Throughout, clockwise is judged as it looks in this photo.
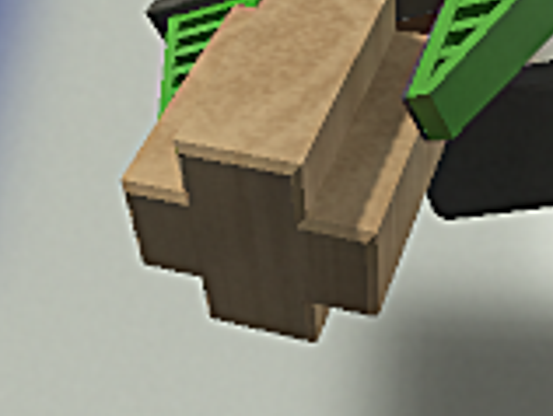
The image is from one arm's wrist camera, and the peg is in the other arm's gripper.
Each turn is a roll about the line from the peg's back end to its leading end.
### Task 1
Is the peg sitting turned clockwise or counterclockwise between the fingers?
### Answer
Clockwise
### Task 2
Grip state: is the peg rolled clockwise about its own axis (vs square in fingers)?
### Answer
Yes
